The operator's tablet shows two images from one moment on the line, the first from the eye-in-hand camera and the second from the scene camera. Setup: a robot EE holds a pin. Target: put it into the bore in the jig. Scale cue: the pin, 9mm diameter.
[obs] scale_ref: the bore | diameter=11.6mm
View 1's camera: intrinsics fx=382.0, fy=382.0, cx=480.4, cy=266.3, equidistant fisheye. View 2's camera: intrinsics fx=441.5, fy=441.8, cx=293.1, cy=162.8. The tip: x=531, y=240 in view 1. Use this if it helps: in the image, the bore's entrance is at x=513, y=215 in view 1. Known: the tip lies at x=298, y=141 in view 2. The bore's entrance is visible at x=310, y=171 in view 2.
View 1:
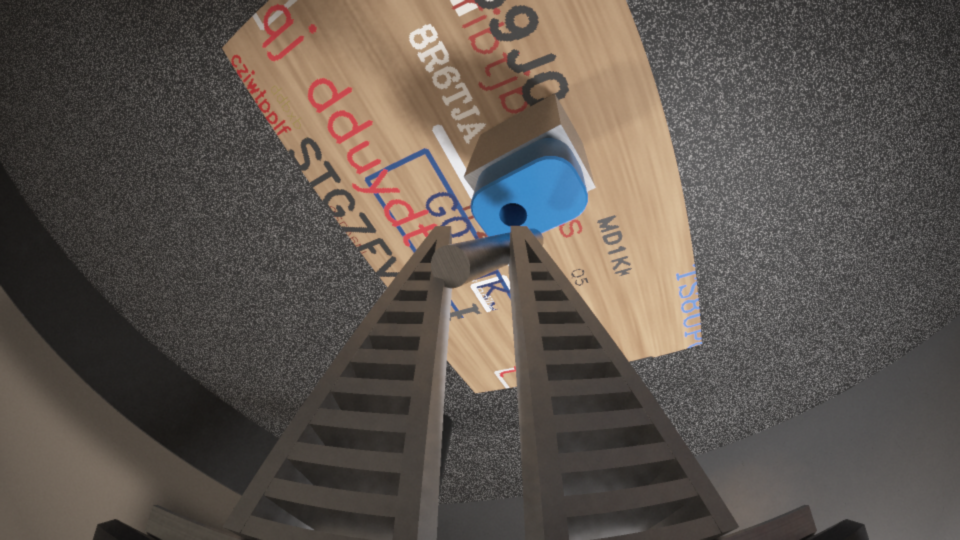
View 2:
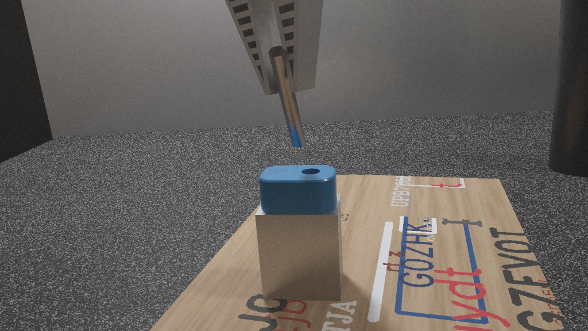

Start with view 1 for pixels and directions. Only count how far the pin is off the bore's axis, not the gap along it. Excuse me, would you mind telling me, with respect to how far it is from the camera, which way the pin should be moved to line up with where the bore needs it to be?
Farther from the camera
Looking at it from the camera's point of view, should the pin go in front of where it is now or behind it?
behind
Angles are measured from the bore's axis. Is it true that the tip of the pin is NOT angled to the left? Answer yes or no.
yes
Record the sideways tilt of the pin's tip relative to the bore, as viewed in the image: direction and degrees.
Right, 15°
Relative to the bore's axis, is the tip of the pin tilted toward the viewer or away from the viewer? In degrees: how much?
Away, 29 deg
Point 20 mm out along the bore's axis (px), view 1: x=509, y=243
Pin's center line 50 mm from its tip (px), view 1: x=481, y=256
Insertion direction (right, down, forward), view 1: [0.13, -0.63, 0.77]
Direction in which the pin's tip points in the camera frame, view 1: [0.37, -0.14, 0.92]
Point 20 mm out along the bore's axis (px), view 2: x=308, y=140
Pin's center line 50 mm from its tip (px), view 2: x=283, y=78
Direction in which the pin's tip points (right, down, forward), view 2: [0.17, 0.64, 0.75]
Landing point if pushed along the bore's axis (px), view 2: x=300, y=169
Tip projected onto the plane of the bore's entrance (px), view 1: x=532, y=215
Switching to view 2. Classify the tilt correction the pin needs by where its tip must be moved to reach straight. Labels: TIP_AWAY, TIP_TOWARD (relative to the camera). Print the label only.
TIP_TOWARD
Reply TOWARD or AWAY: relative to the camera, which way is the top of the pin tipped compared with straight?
TOWARD
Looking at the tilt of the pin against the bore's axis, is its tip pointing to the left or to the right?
Right
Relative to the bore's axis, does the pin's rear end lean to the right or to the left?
Left
